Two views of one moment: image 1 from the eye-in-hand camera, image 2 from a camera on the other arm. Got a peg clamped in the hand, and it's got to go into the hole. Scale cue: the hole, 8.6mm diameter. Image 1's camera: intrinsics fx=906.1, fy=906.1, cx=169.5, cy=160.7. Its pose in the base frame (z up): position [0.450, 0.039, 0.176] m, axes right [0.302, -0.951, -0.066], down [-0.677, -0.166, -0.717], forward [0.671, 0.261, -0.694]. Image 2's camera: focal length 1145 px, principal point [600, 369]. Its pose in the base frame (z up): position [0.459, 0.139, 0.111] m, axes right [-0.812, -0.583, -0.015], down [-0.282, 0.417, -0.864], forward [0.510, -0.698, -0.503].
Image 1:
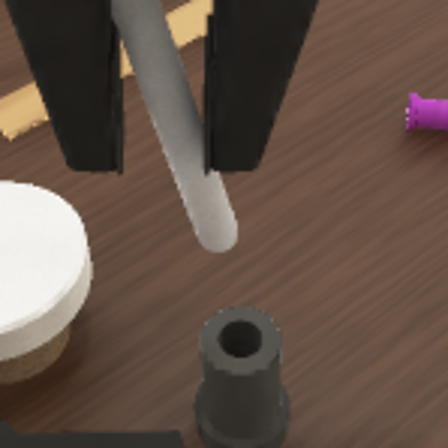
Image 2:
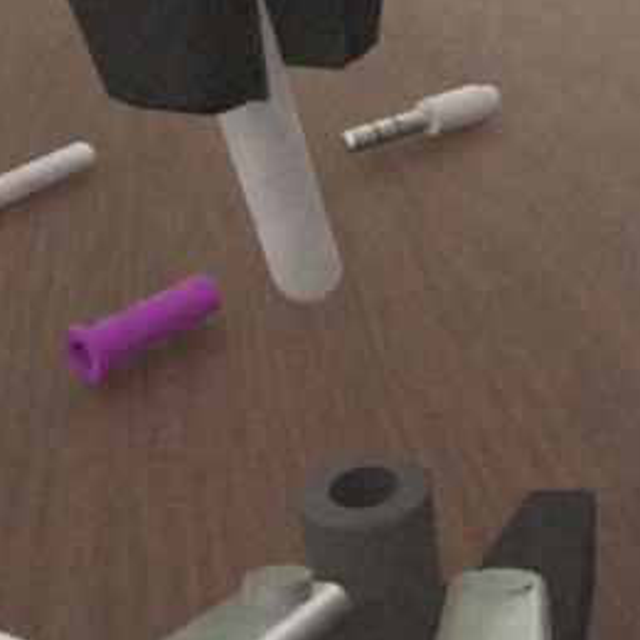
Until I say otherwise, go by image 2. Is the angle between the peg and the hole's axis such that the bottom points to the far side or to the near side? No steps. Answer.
Far side
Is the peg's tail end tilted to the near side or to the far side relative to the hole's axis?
Near side
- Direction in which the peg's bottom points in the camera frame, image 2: [0.09, 0.75, 0.66]
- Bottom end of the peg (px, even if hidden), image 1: [222, 244]
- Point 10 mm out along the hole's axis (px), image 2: [353, 416]
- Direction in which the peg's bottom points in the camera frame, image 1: [0.27, 0.70, 0.66]
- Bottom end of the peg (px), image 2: [315, 294]
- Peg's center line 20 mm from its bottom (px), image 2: [261, 127]
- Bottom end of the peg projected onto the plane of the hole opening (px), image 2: [347, 499]
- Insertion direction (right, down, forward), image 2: [0.02, 0.86, 0.50]
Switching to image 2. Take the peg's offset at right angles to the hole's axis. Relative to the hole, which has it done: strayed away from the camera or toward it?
toward
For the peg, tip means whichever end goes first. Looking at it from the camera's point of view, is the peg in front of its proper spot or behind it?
front
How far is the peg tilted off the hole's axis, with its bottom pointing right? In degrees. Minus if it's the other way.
7
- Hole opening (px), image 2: [364, 486]
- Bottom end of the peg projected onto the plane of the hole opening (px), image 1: [225, 336]
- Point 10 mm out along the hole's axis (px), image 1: [240, 307]
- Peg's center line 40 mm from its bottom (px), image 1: [157, 66]
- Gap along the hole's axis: 26.9 mm
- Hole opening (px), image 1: [240, 338]
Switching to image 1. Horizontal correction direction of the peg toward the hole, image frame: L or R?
R
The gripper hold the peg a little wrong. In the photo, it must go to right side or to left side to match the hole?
Right side
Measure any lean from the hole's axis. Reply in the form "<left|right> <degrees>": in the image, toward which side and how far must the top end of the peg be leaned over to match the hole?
right 12
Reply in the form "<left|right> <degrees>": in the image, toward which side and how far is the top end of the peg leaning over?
left 12
